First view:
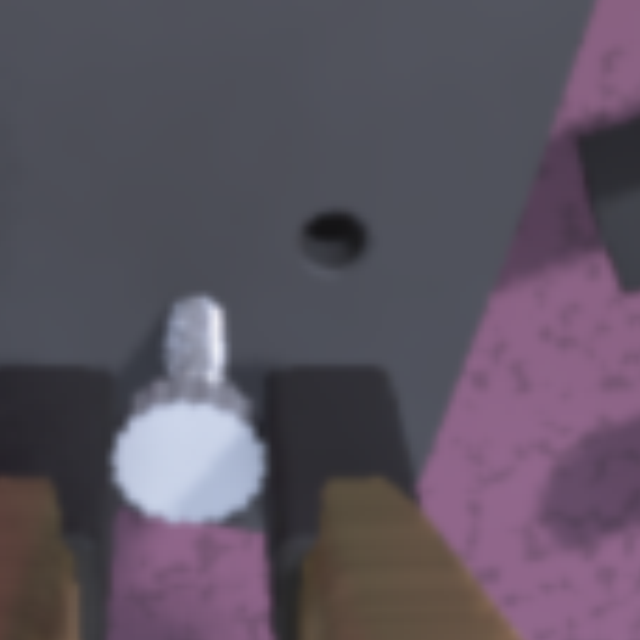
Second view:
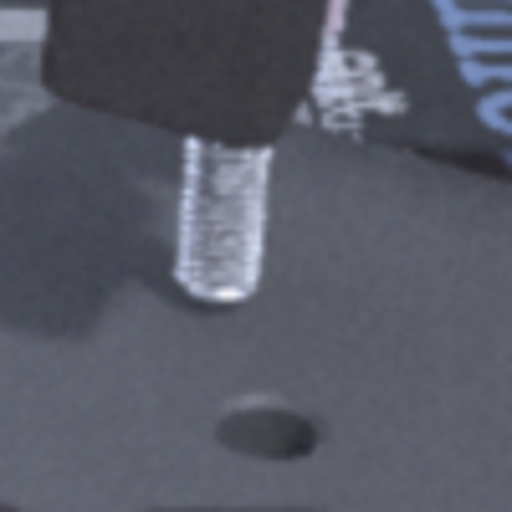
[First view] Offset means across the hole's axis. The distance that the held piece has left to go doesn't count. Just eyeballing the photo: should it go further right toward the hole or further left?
It should go further right.
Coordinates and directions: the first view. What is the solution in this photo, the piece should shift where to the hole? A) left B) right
B
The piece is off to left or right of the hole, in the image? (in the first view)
Left
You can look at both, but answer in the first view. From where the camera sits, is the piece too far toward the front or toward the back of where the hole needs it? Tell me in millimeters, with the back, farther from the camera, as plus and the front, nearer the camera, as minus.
+6.3 mm
